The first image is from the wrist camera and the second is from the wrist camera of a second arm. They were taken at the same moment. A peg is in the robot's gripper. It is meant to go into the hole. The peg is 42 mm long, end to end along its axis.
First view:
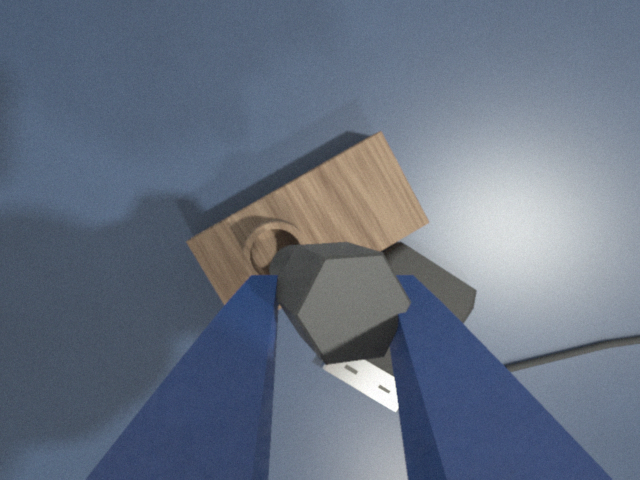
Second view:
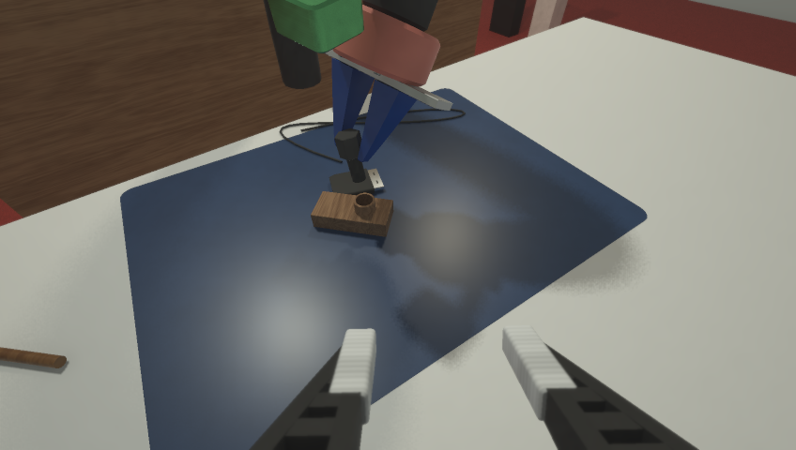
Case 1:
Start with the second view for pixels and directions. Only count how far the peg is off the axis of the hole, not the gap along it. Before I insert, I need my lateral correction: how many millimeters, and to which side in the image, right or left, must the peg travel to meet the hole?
2 mm, right
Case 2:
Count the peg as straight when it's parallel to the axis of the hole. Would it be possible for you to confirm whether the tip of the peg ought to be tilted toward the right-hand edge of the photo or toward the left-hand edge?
It ought to be tilted toward the left-hand edge.
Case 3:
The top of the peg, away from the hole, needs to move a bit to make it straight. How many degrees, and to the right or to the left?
7.6° to the right
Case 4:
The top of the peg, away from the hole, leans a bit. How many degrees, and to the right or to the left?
7.6° to the left
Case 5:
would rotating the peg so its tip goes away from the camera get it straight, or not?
yes
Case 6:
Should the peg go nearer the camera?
Yes
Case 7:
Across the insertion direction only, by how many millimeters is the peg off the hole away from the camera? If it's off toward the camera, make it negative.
+3 mm
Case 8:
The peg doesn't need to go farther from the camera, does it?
No, it doesn't.
